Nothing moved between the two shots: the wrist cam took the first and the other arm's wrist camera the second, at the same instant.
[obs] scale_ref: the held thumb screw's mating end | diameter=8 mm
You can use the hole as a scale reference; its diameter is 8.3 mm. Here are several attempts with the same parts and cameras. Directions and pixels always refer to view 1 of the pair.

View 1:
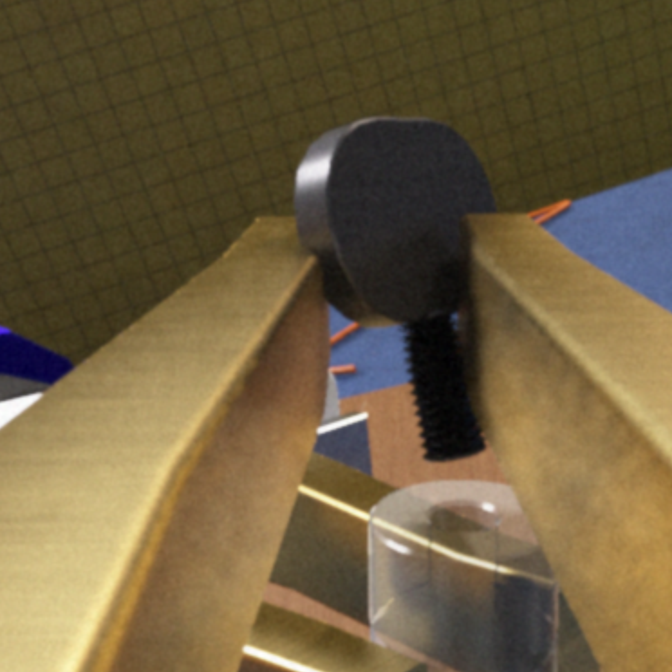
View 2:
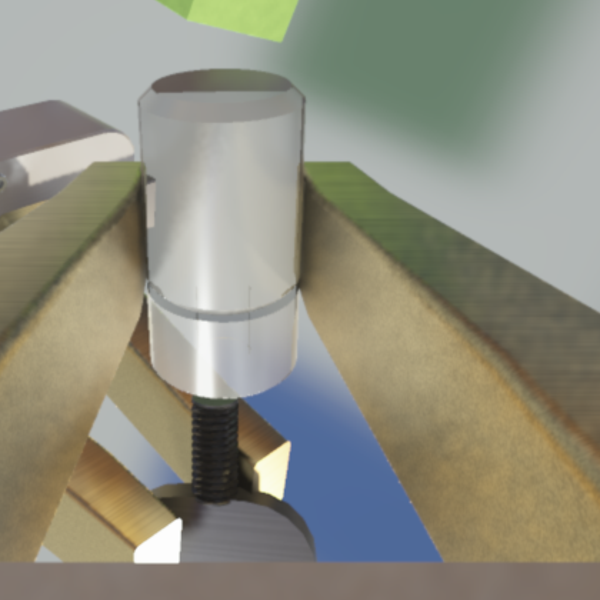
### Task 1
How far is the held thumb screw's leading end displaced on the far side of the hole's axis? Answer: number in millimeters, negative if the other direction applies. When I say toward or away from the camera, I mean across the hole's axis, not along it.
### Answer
-1.1

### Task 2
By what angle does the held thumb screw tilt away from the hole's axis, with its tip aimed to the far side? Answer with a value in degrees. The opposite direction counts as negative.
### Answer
-9
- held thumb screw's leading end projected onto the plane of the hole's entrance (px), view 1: [455, 519]

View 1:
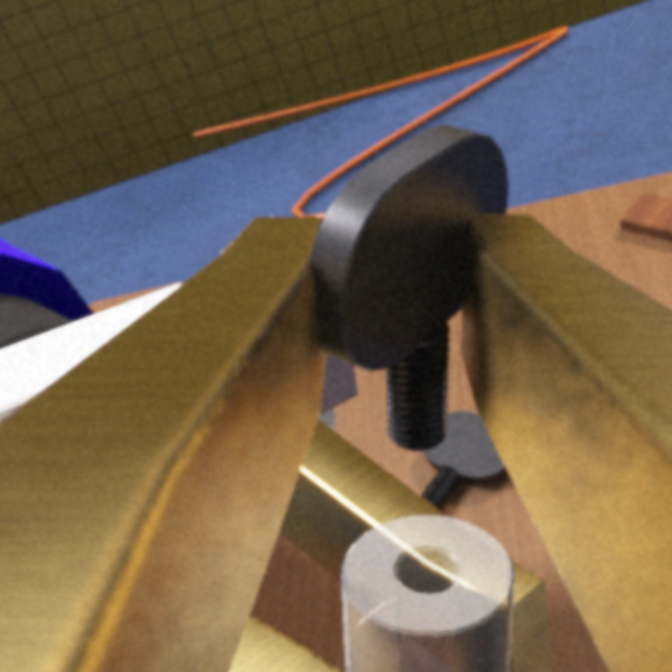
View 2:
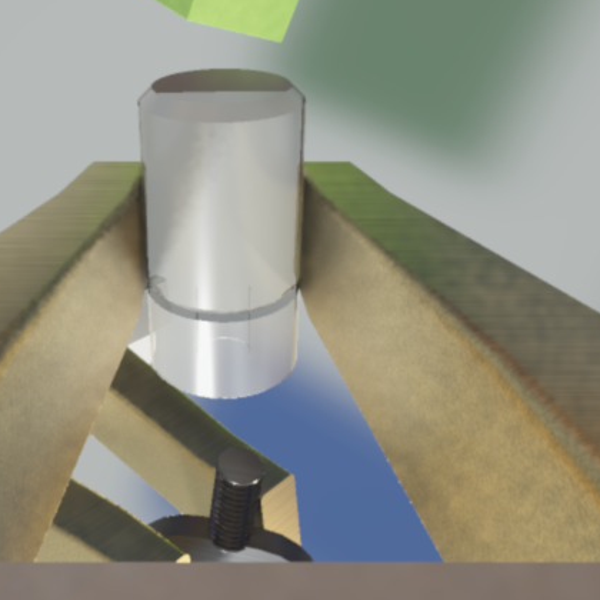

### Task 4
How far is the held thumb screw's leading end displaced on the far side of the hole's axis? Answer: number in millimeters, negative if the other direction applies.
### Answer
4.9

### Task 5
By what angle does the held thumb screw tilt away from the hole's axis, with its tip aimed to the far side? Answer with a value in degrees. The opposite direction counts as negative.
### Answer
8
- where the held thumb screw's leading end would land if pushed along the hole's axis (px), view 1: [417, 544]
